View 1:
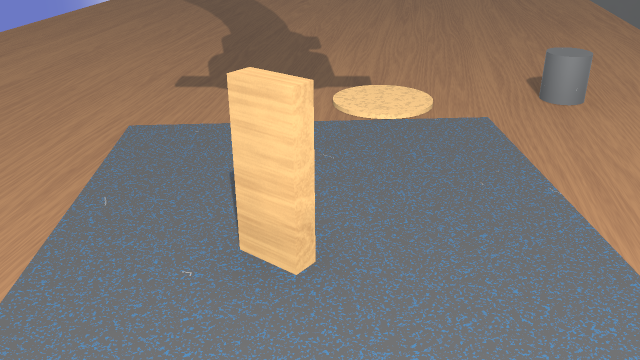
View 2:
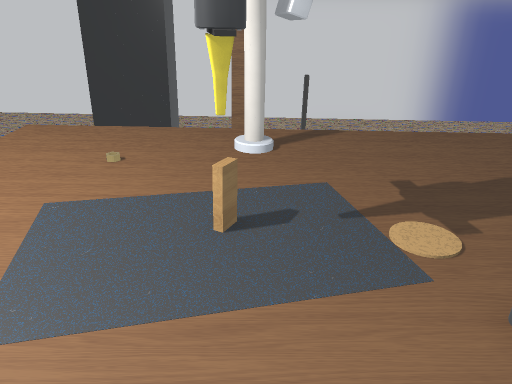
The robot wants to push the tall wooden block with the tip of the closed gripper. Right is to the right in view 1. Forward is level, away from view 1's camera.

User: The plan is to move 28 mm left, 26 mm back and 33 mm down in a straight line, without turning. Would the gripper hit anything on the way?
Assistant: No.
